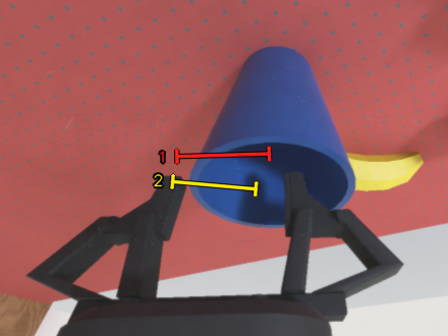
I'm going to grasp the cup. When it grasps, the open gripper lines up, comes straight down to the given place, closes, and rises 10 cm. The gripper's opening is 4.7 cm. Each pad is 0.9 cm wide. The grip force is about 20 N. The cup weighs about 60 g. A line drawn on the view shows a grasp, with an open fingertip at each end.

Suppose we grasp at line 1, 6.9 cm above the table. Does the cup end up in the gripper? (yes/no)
yes
